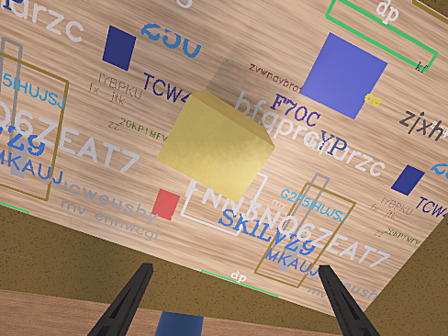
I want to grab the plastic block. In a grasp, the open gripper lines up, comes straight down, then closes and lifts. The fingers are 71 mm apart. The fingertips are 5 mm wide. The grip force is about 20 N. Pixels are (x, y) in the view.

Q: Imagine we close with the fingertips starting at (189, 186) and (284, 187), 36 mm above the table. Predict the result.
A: A finger catches its edge, and pushes it aside.
